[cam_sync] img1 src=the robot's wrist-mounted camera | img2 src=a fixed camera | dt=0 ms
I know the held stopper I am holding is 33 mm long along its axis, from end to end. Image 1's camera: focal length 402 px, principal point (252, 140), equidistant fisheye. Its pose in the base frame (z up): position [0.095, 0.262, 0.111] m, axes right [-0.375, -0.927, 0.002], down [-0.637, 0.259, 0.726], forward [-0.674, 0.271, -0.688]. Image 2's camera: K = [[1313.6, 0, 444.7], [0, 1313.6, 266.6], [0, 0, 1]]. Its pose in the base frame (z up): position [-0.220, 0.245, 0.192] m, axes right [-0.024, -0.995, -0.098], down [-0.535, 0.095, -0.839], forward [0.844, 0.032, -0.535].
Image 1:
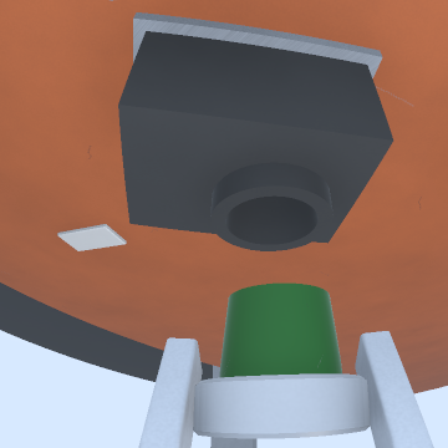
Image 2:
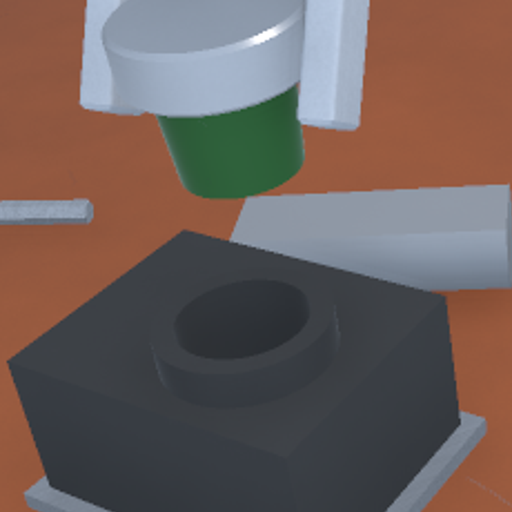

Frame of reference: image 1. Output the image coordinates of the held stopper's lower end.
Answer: (279, 300)
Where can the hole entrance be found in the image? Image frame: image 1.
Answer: (272, 222)
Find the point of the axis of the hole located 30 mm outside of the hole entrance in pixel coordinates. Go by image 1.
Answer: (275, 317)
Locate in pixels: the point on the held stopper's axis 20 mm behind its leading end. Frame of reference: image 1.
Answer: (281, 381)
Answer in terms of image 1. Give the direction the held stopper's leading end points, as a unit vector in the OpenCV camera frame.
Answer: [0.00, -0.76, 0.65]
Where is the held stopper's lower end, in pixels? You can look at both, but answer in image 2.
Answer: (242, 165)
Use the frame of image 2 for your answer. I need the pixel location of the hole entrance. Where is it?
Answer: (242, 317)
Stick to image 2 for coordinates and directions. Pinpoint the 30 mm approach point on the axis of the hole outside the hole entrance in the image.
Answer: (213, 186)
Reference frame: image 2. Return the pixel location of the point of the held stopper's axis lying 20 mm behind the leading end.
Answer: (220, 73)
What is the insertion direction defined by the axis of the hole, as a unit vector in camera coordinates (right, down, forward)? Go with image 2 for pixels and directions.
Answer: [0.10, 0.84, 0.53]
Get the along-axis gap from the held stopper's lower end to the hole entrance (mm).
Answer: 28.9
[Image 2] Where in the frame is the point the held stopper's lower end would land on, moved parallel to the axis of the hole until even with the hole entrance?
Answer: (268, 289)
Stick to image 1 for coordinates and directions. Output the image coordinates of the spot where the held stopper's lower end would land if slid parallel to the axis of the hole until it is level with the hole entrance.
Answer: (275, 203)
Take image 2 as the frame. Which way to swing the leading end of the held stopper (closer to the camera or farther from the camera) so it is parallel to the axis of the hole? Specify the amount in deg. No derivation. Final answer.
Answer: 2 deg closer
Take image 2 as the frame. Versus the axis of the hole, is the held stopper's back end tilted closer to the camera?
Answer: yes
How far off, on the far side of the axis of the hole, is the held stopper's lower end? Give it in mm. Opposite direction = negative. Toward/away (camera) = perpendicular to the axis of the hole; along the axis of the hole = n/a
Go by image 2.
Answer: 8.5
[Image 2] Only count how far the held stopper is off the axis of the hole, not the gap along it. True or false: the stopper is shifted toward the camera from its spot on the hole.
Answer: False
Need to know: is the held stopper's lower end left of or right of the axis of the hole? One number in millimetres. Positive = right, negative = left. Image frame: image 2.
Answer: 6.3
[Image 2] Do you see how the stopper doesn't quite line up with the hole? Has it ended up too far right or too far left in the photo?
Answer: It's ended up too far right.
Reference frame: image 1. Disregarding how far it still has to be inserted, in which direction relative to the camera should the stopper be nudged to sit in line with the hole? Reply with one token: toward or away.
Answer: away
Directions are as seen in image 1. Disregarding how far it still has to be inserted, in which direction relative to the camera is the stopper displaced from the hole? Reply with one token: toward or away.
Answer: toward
